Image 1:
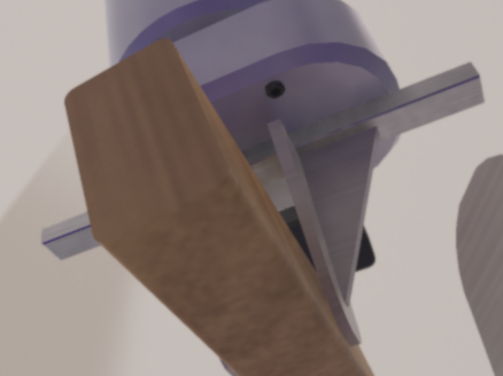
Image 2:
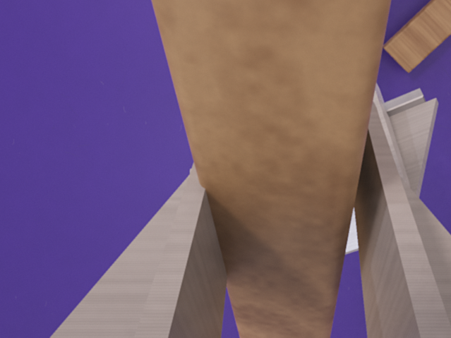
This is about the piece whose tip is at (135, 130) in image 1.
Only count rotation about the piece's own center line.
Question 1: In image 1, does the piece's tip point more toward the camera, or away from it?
toward
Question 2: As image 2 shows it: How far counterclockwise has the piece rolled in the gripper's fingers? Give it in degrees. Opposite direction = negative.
-8
